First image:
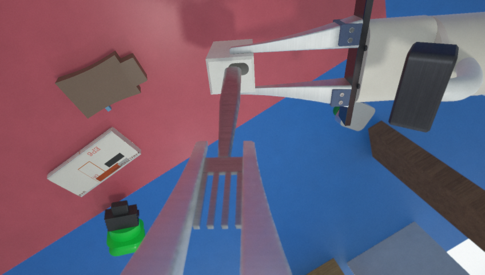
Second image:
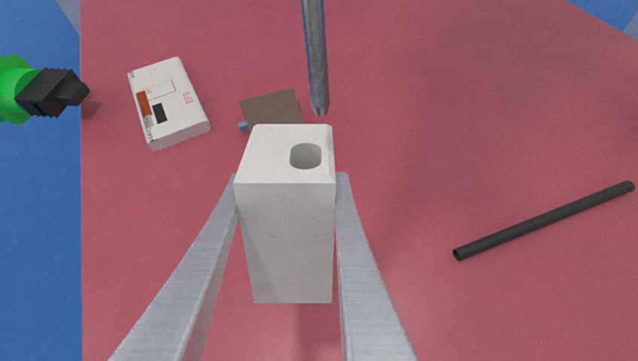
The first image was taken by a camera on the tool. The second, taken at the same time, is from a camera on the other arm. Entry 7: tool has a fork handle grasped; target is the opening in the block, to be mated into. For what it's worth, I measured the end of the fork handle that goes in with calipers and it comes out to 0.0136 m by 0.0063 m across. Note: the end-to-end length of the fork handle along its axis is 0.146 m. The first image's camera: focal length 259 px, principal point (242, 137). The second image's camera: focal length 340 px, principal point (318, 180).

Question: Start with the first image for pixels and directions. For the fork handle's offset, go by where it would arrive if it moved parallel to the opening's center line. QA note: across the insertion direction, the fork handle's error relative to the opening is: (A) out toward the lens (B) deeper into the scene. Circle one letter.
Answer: A
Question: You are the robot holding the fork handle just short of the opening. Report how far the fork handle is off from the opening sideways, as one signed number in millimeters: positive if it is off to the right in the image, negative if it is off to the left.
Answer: -4 mm
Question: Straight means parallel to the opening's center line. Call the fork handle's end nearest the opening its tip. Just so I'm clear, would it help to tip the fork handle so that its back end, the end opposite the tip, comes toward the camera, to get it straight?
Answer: Yes
